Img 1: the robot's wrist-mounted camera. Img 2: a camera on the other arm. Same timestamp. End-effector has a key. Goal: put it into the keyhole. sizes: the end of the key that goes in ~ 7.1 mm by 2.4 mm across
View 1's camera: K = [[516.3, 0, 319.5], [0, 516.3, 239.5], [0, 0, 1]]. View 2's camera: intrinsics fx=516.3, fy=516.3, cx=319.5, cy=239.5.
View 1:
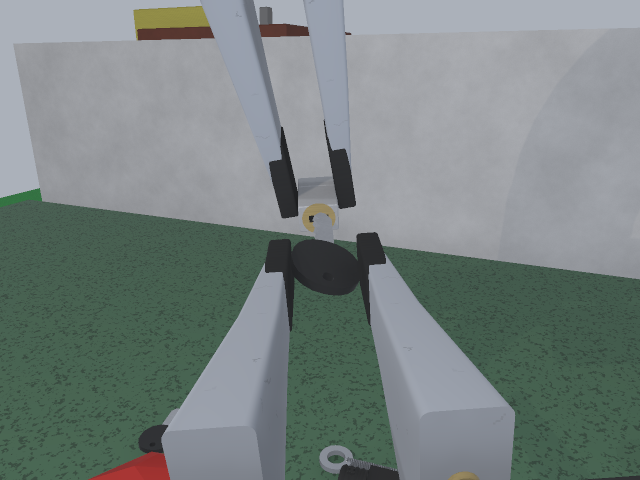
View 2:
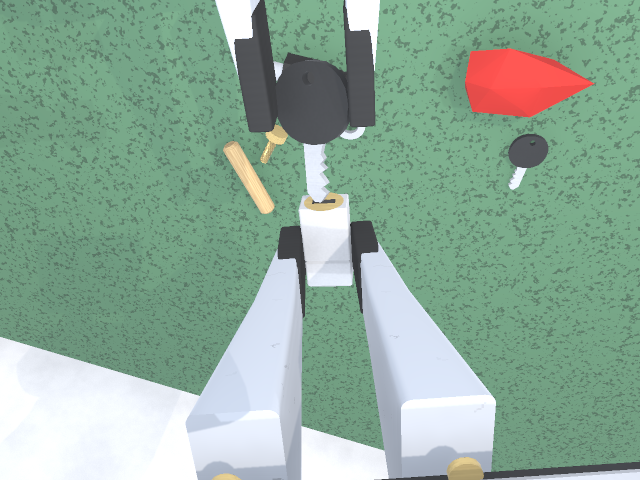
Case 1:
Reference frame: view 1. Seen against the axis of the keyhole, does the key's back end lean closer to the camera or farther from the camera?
Farther
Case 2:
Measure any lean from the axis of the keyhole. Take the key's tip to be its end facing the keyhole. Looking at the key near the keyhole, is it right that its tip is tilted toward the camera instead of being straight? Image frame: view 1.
Yes
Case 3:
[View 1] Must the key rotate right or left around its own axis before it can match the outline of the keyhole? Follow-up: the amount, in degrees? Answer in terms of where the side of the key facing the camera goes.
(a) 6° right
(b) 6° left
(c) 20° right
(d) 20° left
d
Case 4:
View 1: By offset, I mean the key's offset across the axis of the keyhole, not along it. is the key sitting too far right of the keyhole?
yes
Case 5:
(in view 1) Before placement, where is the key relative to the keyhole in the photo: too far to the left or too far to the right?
It's too far to the right.
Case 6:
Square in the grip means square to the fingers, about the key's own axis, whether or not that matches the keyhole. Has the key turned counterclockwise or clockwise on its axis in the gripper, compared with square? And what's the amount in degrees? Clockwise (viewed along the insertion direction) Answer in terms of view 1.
Clockwise, 21°
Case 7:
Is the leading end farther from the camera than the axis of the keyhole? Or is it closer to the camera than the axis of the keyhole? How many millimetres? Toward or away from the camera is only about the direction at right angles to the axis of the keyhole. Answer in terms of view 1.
Closer, 1.9 mm
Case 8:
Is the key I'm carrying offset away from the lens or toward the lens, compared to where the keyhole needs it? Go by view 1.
It's offset toward the lens.
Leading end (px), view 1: (321, 215)
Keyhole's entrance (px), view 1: (318, 218)
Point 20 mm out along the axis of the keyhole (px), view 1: (320, 242)
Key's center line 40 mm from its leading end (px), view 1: (326, 284)
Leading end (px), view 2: (319, 200)
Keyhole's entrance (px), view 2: (323, 201)
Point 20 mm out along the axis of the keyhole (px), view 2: (318, 143)
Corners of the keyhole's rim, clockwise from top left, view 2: (312, 199), (335, 199), (335, 203), (311, 203)
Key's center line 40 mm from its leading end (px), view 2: (310, 71)
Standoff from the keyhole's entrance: 1.2 mm
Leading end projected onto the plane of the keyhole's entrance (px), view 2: (319, 204)
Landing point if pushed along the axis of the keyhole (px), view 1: (321, 213)
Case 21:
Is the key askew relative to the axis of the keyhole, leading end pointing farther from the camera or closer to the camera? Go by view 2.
Closer
